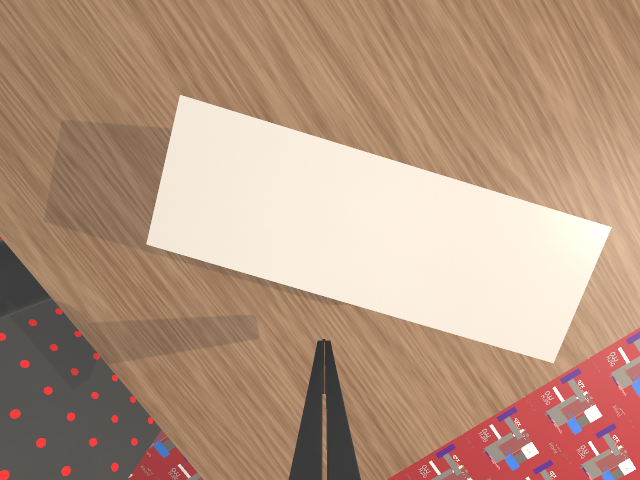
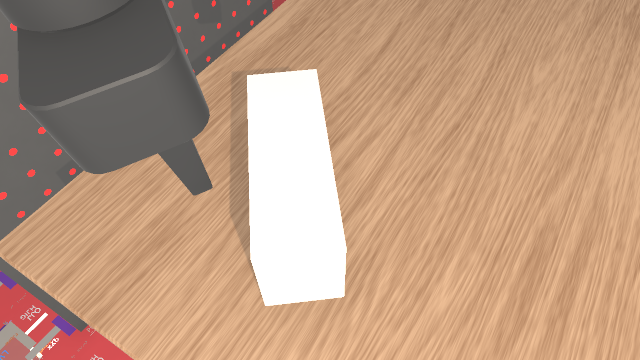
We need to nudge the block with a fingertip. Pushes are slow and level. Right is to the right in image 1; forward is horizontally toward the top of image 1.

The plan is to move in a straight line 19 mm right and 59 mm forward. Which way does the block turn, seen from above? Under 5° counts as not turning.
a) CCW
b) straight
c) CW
b
